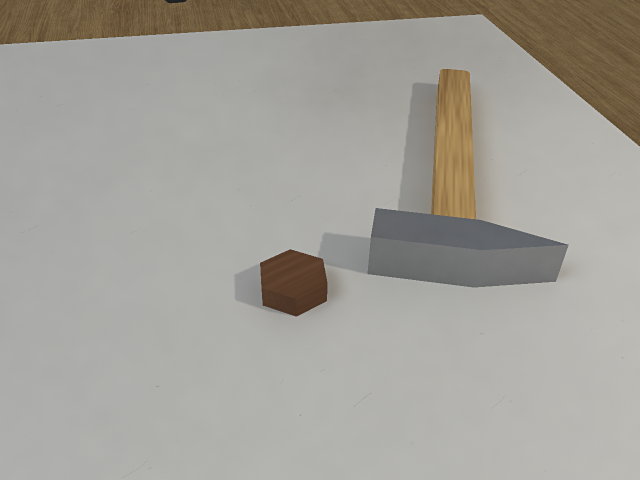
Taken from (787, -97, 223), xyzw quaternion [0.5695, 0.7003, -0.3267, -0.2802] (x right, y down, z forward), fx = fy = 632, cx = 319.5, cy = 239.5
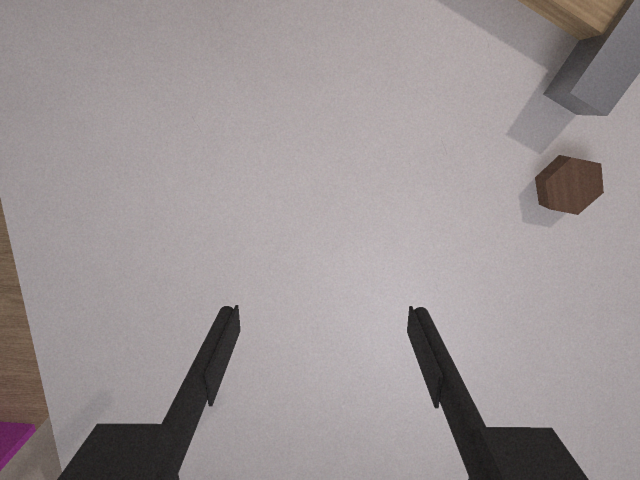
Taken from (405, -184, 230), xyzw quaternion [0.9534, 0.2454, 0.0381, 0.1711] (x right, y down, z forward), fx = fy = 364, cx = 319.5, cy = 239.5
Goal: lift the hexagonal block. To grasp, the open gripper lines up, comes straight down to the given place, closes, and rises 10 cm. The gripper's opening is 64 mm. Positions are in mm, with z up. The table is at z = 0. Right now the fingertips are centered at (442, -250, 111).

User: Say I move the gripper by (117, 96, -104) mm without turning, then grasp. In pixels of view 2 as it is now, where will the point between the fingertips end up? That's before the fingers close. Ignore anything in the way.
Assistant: (565, 189)

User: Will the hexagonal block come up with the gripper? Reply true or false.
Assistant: true

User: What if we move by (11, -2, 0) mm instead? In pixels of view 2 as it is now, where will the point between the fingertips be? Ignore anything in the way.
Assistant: (346, 334)

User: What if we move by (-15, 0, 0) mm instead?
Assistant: (289, 301)
